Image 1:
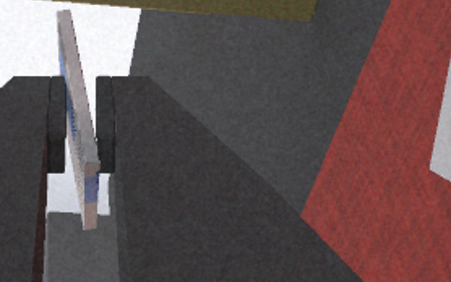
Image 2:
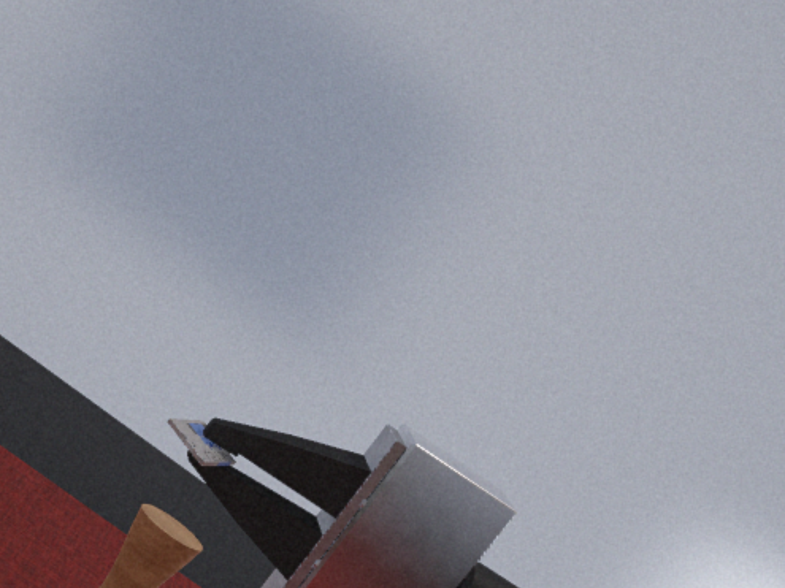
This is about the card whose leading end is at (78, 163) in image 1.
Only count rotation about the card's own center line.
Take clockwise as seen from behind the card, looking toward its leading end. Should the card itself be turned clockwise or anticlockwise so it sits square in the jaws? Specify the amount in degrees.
10 deg clockwise
